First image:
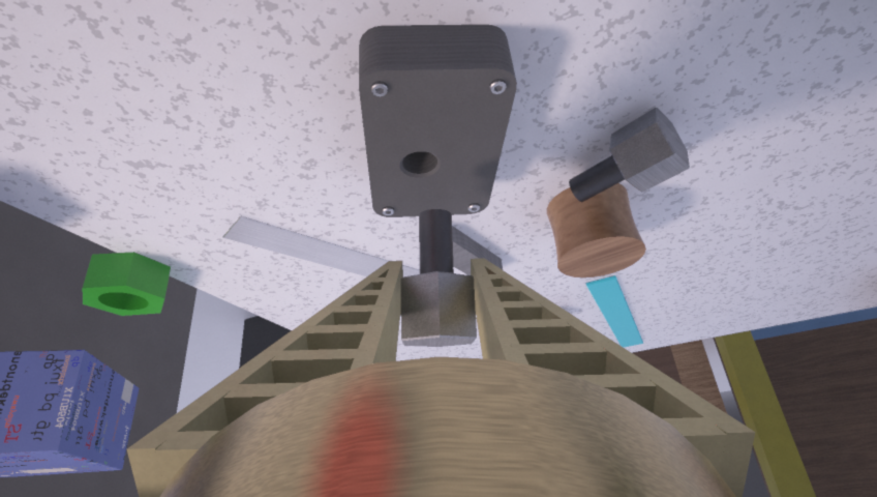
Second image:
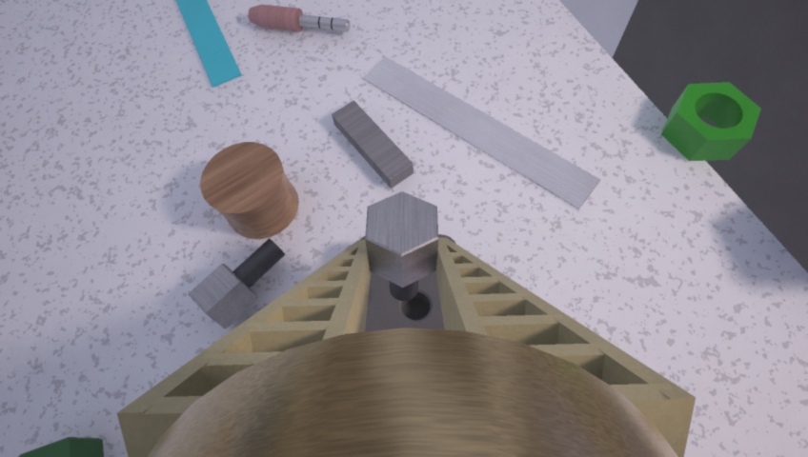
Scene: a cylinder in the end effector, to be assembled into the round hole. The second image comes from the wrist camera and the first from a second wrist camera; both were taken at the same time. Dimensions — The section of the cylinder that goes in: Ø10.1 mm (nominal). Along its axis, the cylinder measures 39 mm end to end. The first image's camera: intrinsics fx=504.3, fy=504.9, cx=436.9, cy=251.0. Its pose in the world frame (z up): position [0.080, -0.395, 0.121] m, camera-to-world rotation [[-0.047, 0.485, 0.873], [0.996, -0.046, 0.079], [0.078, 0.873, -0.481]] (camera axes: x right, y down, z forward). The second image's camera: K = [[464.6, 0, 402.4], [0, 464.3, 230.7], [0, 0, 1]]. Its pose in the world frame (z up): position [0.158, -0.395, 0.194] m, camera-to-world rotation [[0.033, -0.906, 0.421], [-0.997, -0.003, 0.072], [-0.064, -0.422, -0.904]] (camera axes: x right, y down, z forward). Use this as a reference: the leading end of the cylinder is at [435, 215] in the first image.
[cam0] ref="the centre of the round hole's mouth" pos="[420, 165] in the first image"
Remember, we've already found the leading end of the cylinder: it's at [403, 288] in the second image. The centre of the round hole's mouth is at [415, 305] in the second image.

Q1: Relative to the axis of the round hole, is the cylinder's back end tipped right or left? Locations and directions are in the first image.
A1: left
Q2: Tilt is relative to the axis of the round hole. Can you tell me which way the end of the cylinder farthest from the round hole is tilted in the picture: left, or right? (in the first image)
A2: Left
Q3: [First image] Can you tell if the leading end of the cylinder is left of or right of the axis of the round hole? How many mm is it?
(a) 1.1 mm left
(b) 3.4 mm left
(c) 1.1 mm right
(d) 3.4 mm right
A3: d
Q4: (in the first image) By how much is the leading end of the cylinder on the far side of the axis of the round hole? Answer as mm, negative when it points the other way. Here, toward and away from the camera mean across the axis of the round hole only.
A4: 0.9
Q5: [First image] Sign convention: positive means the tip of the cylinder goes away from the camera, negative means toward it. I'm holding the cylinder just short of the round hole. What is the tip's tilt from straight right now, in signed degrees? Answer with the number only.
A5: -12
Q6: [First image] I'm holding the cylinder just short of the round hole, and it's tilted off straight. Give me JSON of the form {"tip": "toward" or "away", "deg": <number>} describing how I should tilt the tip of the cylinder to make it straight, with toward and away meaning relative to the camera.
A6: {"tip": "away", "deg": 12}
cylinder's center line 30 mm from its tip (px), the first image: [437, 312]
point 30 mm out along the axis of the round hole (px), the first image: [426, 245]
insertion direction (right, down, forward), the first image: [-0.08, -0.87, 0.48]
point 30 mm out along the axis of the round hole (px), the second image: [412, 280]
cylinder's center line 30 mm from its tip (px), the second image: [402, 238]
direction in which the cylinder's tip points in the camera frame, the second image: [0.01, 0.60, 0.80]
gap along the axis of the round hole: 19.1 mm
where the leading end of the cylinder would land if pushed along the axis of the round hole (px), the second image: [406, 303]
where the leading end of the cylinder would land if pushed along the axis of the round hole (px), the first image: [430, 165]
